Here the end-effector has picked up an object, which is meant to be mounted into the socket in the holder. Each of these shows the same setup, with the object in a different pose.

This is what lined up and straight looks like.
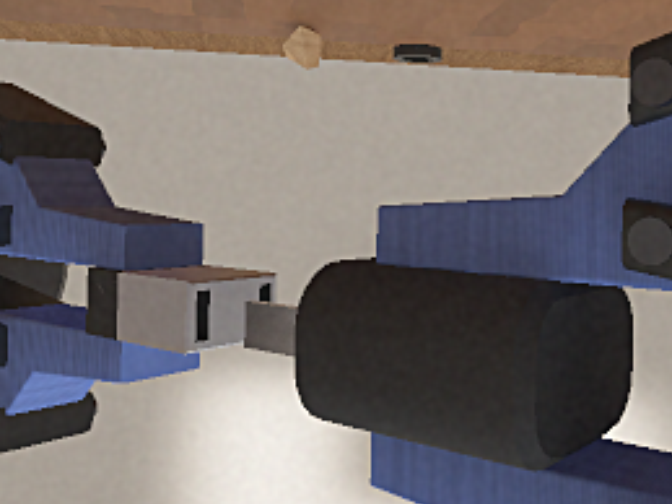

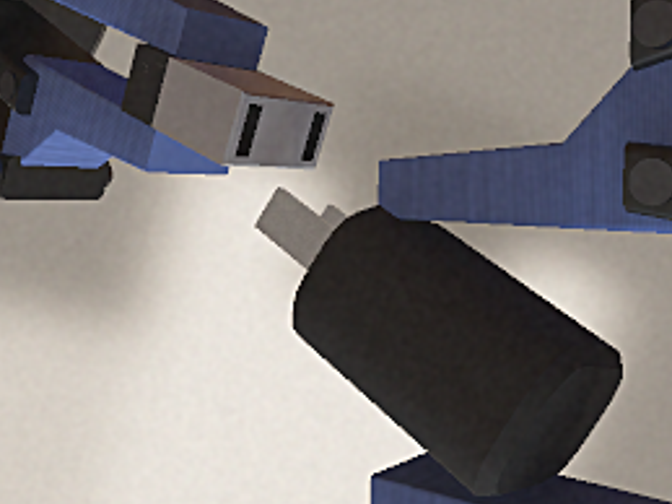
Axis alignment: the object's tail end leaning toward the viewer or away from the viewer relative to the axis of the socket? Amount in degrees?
Away, 4°
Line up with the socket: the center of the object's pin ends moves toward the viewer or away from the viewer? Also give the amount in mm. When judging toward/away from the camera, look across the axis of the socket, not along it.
Toward, 7 mm
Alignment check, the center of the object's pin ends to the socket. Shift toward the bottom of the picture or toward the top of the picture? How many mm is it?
Up, 9 mm
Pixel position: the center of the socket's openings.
[282, 133]

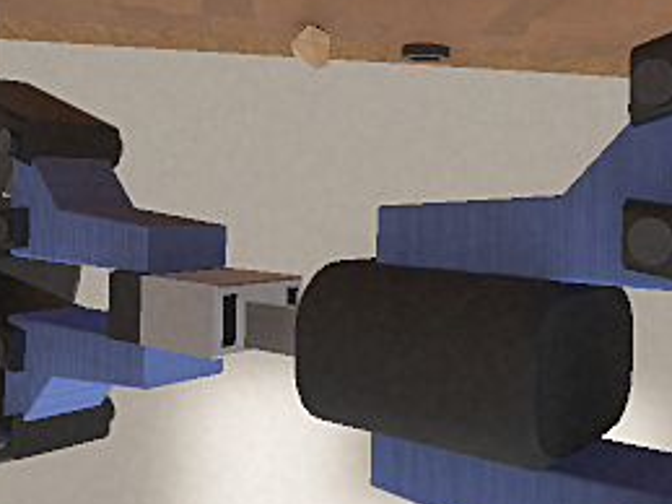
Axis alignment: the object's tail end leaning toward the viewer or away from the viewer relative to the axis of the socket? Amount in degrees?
0°
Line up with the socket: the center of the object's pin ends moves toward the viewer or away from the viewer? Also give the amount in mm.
0 mm
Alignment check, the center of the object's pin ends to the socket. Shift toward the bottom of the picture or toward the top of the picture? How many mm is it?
0 mm
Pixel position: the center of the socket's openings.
[261, 315]

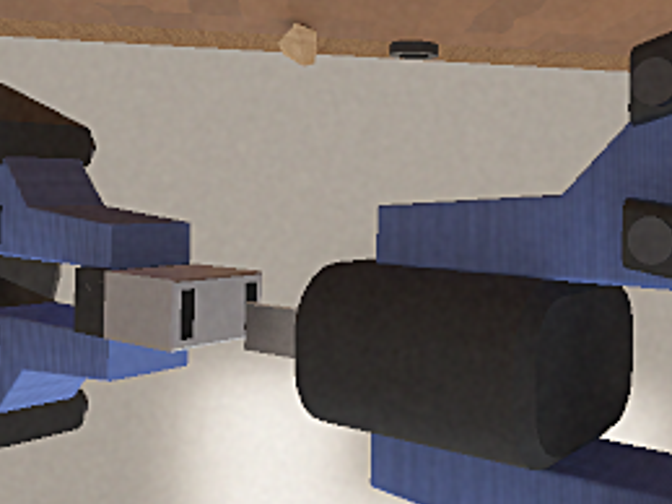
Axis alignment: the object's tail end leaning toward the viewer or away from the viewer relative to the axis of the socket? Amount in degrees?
0°
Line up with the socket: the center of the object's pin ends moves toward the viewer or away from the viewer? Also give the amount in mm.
0 mm
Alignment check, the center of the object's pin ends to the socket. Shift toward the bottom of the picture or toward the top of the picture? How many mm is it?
0 mm
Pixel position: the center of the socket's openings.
[220, 309]

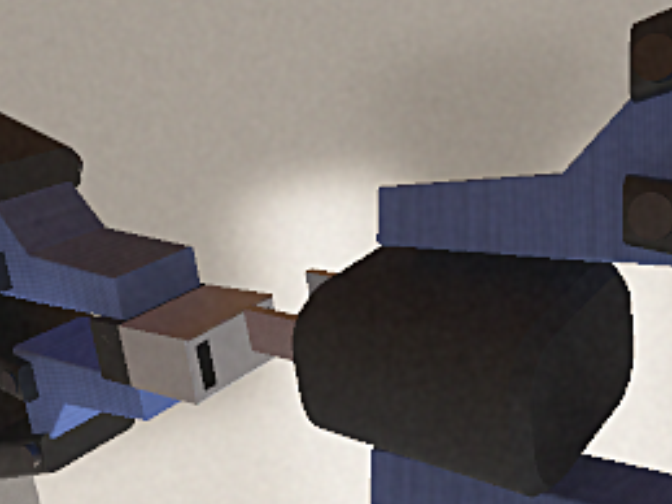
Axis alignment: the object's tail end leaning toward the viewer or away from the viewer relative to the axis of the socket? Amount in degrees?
Away, 1°
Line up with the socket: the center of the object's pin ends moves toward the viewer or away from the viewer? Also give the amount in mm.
Away, 3 mm
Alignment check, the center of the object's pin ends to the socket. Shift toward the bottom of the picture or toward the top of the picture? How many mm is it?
Down, 7 mm
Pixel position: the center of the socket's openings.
[238, 347]

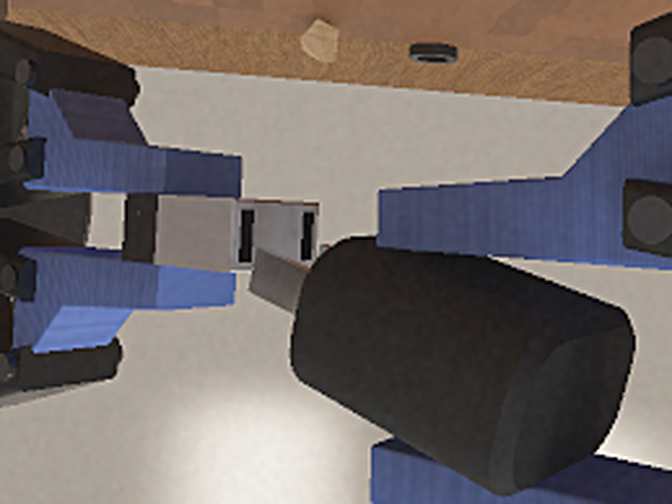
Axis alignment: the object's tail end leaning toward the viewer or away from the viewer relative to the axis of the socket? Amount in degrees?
0°
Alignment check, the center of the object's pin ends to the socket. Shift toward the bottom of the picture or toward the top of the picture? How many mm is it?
Up, 4 mm
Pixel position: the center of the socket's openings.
[278, 235]

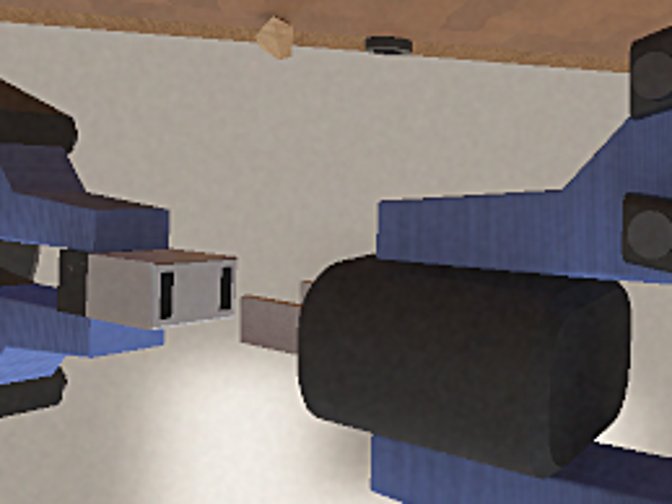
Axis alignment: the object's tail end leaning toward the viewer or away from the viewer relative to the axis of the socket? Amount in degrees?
Away, 2°
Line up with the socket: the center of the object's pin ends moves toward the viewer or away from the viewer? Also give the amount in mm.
Away, 5 mm
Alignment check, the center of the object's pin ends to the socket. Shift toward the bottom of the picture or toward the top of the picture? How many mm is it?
Up, 1 mm
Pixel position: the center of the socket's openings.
[197, 291]

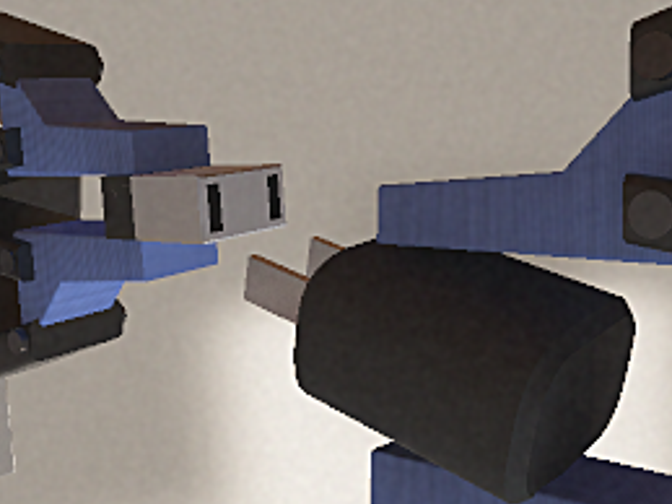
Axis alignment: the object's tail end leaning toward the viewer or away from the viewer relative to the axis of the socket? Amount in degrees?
Away, 4°
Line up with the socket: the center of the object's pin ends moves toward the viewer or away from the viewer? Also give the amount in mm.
Away, 5 mm
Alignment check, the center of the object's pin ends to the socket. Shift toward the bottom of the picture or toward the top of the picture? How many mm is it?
Up, 9 mm
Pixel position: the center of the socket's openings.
[245, 202]
